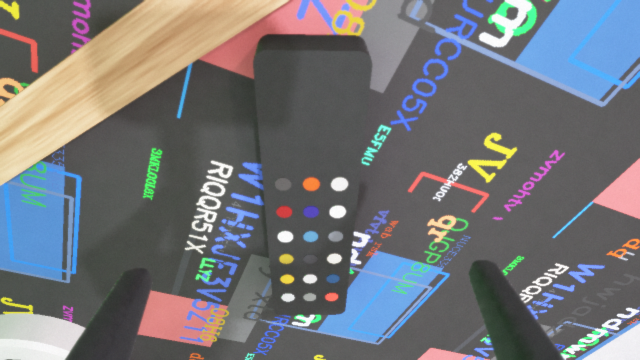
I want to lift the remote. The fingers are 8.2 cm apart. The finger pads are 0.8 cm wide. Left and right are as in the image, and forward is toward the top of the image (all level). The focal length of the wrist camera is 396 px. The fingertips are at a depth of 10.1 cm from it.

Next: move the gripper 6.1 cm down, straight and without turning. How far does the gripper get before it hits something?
All the way
